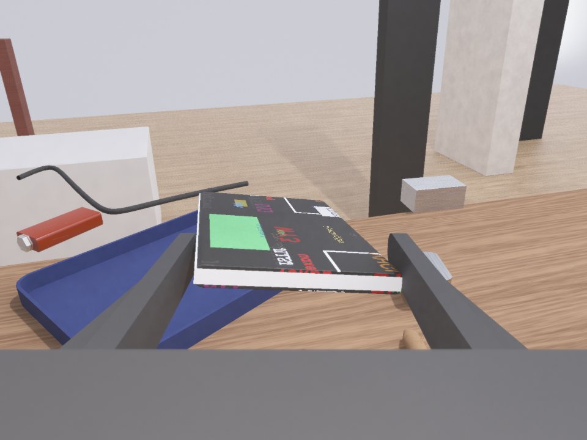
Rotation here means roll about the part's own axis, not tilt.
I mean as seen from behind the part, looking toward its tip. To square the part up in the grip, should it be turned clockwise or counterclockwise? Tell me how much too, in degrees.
7° counterclockwise

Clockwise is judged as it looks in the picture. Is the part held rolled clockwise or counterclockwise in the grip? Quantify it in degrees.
7° clockwise

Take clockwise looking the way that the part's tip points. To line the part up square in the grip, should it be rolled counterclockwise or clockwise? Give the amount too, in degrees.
7° counterclockwise
